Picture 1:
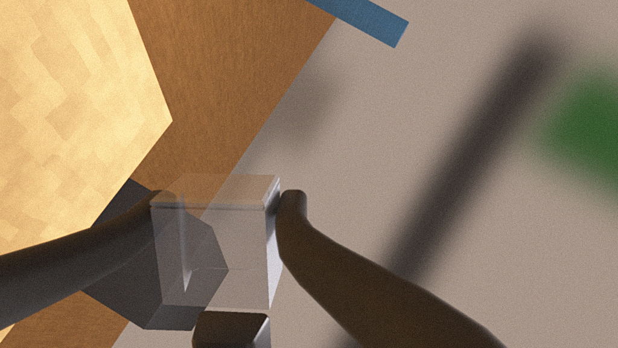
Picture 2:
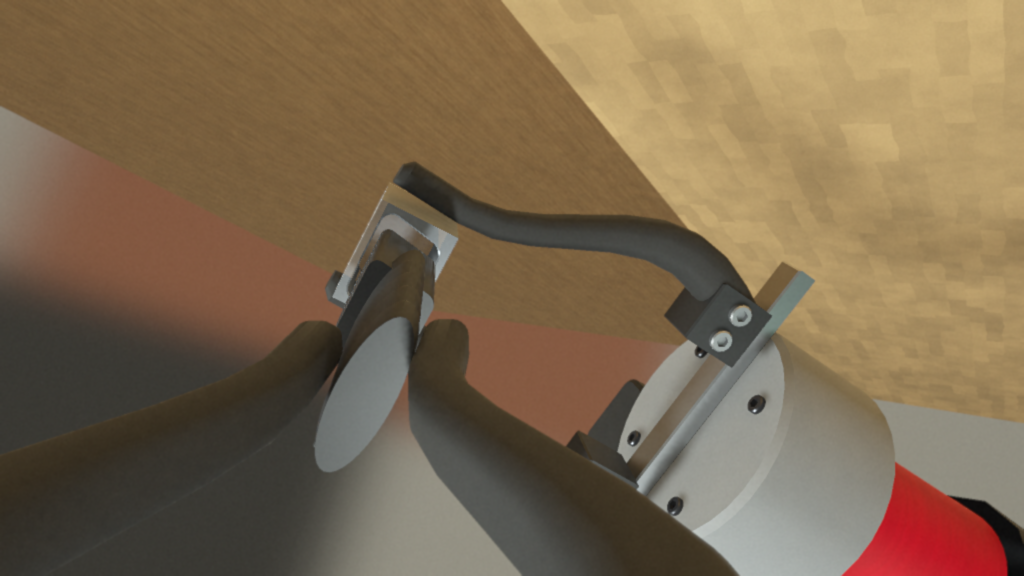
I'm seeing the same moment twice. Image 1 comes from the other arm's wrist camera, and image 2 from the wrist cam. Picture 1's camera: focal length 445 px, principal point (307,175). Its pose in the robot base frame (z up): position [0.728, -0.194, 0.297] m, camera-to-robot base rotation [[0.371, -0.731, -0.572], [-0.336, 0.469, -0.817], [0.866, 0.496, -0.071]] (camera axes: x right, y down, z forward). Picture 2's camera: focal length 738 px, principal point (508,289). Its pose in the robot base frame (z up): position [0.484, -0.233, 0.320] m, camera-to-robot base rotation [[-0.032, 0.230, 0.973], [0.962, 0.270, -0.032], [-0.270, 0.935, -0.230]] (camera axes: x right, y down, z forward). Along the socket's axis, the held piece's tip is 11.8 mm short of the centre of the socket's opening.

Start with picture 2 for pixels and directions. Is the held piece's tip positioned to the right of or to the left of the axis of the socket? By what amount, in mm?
0.2 mm right
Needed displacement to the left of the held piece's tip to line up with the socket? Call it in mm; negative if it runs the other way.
+0.2
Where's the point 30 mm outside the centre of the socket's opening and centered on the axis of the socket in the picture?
(385,311)
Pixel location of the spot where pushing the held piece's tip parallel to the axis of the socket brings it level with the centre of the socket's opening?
(396,266)
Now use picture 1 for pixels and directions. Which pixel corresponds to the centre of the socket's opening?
(226,285)
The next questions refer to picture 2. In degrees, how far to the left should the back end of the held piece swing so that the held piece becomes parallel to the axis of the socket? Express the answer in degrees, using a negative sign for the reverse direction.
0
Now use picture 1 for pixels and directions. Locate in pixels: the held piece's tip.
(228,326)
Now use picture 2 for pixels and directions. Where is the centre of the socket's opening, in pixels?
(395,267)
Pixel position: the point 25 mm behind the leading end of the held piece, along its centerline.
(382,321)
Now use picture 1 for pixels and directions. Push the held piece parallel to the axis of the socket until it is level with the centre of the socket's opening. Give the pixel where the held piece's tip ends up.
(224,285)
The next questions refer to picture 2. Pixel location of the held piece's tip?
(392,281)
